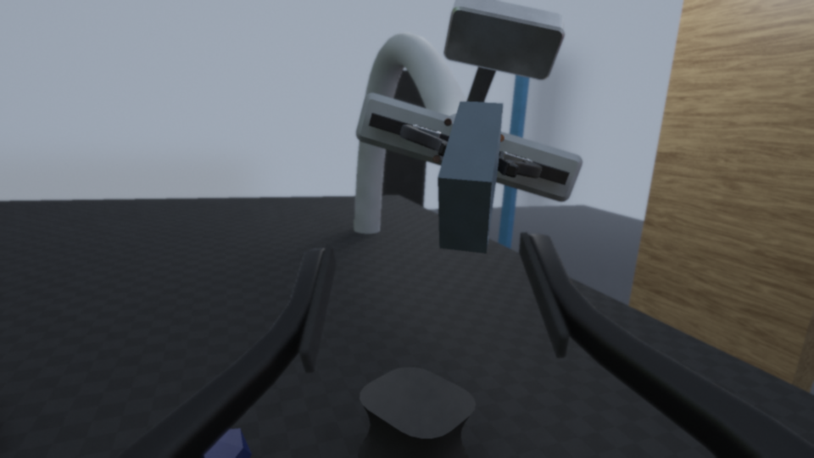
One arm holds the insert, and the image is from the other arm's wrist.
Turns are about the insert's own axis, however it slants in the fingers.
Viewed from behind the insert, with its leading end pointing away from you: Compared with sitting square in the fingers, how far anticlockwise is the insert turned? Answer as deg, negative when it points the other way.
-16
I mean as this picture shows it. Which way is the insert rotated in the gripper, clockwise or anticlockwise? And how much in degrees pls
Anticlockwise, 16 deg
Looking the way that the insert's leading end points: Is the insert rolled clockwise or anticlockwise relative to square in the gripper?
Clockwise
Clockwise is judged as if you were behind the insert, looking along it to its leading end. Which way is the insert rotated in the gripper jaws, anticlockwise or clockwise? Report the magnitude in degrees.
Clockwise, 16 deg
